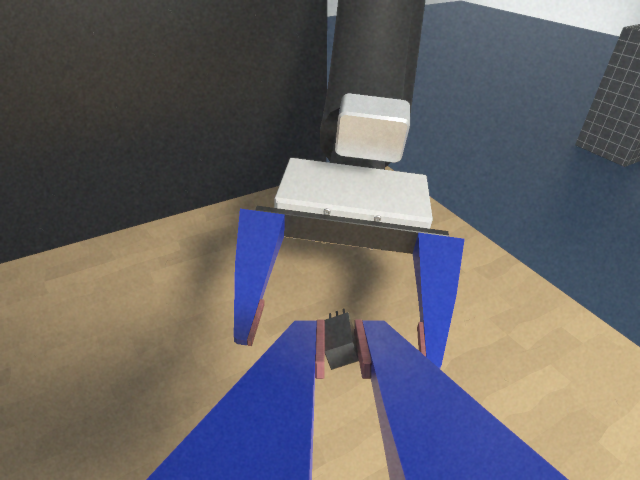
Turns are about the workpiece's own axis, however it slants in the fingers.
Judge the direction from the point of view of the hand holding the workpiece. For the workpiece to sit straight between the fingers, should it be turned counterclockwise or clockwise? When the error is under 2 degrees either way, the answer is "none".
Clockwise
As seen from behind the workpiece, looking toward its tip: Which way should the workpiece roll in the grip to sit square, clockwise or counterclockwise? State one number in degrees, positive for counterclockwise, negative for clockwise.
-19.4
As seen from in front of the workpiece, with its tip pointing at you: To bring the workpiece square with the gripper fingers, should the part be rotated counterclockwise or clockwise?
Counterclockwise
